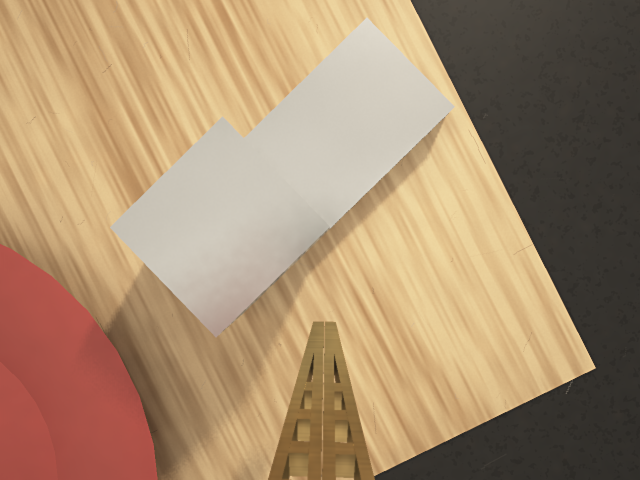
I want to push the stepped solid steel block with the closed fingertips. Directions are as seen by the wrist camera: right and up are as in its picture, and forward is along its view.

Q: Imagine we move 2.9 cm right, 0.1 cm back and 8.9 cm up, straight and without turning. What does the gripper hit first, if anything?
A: Nothing

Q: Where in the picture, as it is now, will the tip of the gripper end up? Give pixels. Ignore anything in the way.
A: [410, 70]

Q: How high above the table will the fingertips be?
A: 3.1 cm

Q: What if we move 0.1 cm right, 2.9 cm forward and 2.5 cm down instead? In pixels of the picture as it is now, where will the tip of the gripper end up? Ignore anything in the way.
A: [326, 372]

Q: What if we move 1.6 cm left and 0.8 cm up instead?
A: [278, 304]
